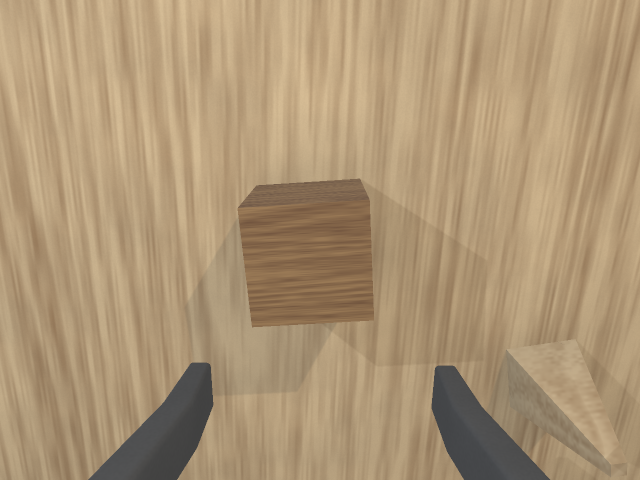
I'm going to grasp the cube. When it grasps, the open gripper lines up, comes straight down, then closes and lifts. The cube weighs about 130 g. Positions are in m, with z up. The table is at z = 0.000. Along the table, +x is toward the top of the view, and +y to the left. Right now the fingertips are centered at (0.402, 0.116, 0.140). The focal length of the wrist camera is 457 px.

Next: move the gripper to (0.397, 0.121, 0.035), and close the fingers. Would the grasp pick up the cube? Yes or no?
Yes

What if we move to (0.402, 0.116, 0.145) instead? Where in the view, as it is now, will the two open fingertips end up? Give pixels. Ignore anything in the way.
(207, 396) and (437, 398)

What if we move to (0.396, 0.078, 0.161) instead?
(334, 452) and (590, 456)
